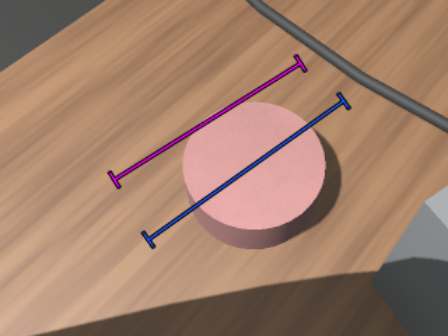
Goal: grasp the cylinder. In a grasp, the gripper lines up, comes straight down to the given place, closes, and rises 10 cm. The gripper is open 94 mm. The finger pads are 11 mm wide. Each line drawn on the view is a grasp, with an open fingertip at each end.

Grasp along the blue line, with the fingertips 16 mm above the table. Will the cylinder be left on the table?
No.
